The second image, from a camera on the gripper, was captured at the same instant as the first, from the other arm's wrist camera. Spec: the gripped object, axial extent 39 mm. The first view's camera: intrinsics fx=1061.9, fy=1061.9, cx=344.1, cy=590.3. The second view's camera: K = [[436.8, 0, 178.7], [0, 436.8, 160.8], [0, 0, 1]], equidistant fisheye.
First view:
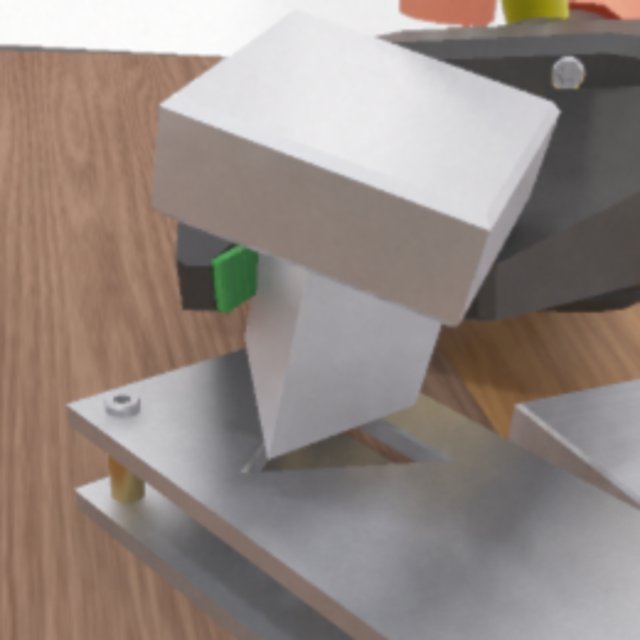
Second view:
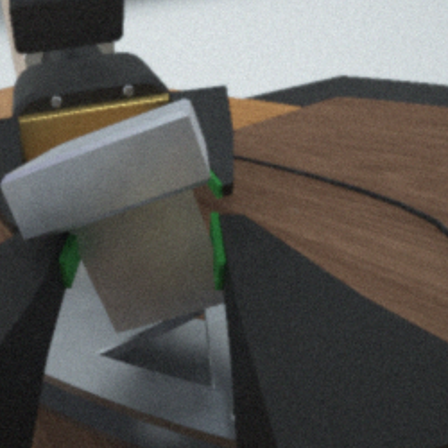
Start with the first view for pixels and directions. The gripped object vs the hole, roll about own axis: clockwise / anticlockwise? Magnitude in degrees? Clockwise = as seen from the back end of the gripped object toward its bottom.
Anticlockwise, 28 deg

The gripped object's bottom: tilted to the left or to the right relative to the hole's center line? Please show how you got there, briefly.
Bottom at (310, 398)
30 mm back along its center line: (361, 179)
If it were straight, that would be at (324, 158)
The difference has a component of 38.3 px to the right
At about 9.02 px/mm, that's 38.3 / 9.02 = 4.2 mm
Its back end leans asin(4.2 / 30) = 8° that way, so its bottom points to the left
Answer: Left

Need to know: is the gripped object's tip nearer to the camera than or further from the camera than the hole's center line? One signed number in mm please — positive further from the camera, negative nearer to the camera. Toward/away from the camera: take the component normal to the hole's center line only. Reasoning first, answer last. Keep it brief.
The first view: bottom at (310, 398), hole at (336, 434)
The second view: bottom at (174, 300), hole at (169, 345)
Let g be the gap along the axis, d the offset away from the first view's camera, and s the offset to the right in the first view
s ≈ -3.8 mm
In the first view it looks 4.4 mm out along the axis: 0.87 g + 0.49 d + 0.01 s = 4.4
In the second view it looks 9.2 mm out along the axis: 0.76 g - 0.64 d - 0.08 s = 9.2
Solving: g = 7.7 mm, d = -4.7 mm
Answer: -4.7

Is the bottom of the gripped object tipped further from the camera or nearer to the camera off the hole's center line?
Further
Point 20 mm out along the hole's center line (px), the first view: (347, 295)
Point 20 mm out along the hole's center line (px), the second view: (151, 267)
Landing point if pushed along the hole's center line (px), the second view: (180, 327)
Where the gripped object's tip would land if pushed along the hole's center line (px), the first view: (307, 449)
